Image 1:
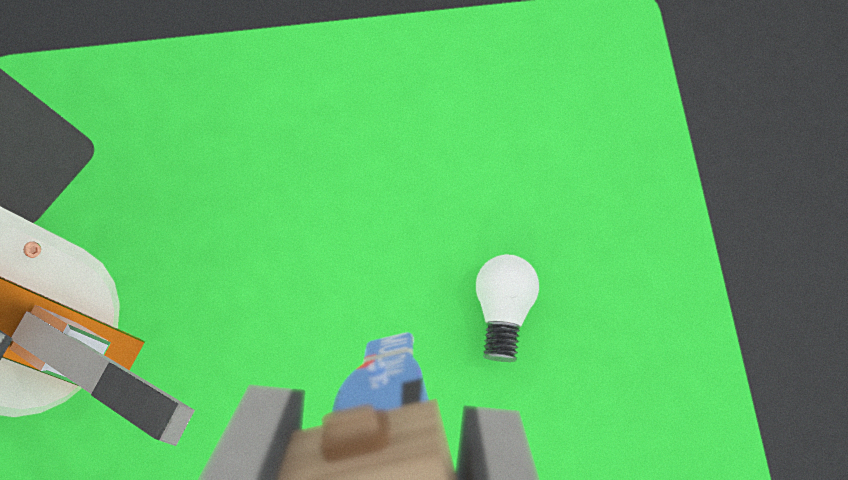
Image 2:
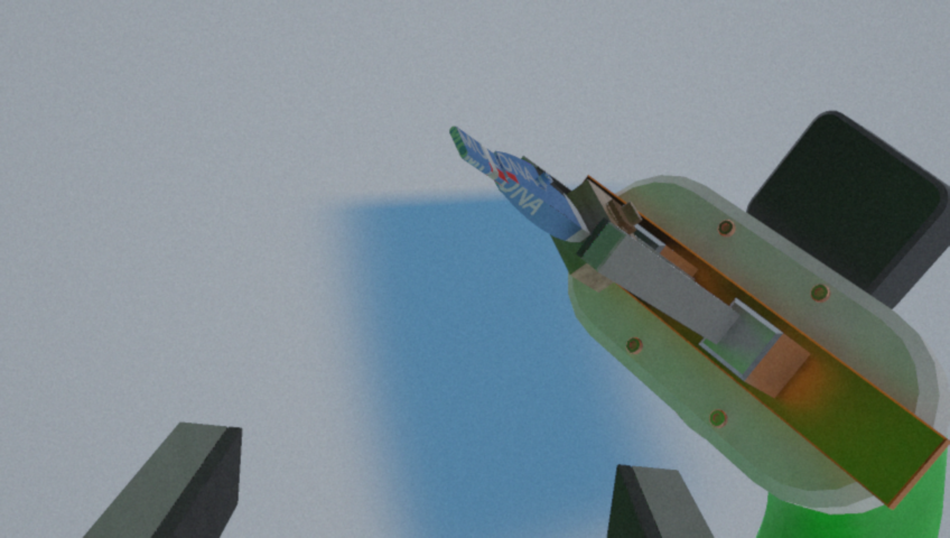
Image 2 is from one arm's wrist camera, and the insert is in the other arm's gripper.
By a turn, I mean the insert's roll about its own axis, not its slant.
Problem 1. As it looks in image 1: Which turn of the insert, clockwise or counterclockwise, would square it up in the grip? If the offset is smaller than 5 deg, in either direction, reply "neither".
Clockwise
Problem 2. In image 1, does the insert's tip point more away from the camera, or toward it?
Away
